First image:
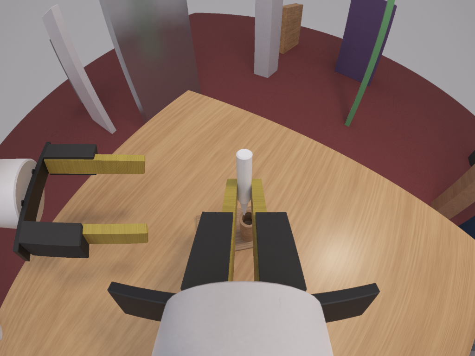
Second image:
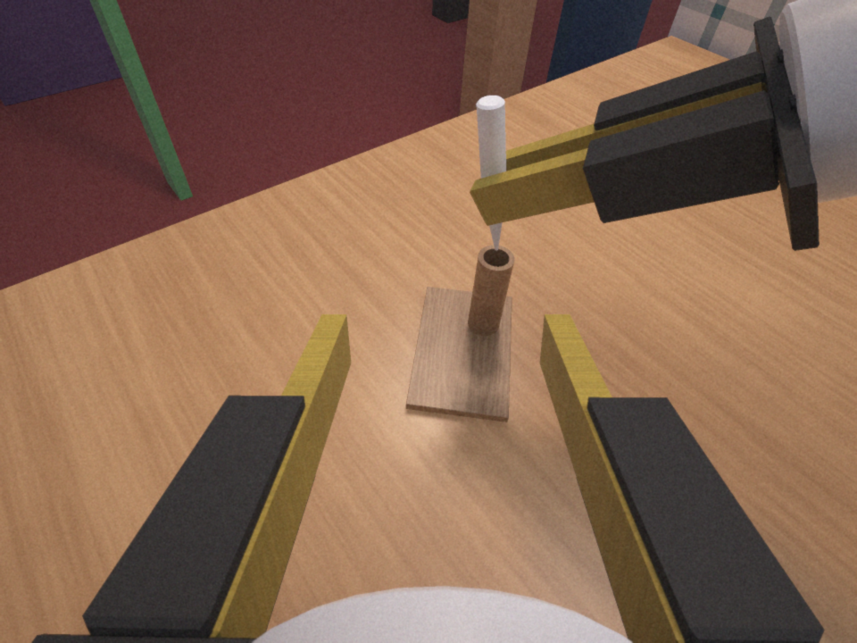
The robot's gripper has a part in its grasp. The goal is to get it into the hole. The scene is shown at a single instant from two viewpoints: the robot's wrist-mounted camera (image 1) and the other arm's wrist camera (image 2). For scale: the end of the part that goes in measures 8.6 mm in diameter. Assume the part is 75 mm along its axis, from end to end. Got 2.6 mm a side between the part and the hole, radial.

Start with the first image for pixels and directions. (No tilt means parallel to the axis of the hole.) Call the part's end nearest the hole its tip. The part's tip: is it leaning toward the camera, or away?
toward

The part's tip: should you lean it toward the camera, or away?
away

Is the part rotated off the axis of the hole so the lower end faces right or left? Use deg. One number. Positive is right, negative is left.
0
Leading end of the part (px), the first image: [244, 214]
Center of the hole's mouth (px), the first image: [248, 218]
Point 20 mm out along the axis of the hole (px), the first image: [249, 210]
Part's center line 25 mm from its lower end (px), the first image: [244, 198]
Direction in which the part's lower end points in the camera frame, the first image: [0.02, 0.68, 0.73]
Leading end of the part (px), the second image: [496, 249]
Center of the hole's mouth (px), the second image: [496, 257]
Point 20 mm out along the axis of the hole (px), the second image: [502, 227]
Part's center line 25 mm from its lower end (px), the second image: [494, 207]
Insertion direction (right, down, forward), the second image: [-0.04, 0.64, 0.76]
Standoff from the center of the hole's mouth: 9.9 mm
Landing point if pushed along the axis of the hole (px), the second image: [493, 263]
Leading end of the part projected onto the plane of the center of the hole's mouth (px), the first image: [244, 218]
